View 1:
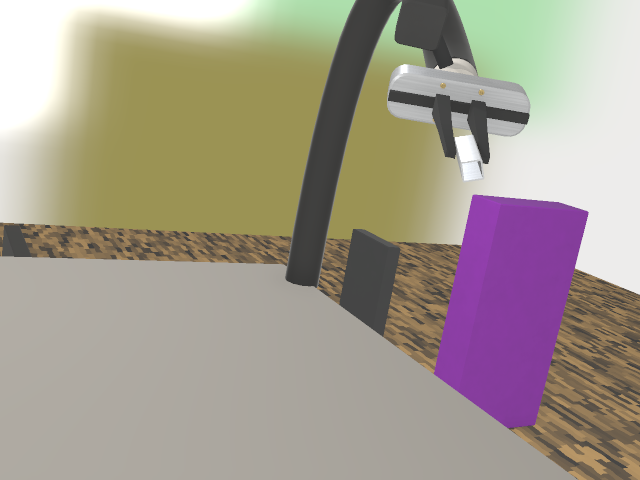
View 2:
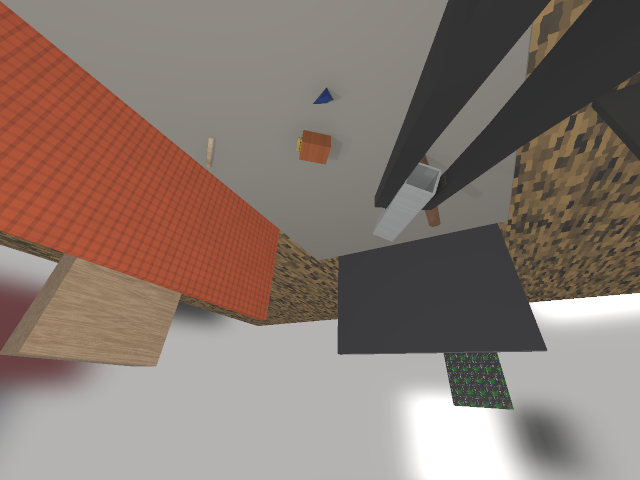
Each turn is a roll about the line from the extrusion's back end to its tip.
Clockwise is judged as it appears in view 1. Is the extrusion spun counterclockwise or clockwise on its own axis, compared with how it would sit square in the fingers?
Counterclockwise
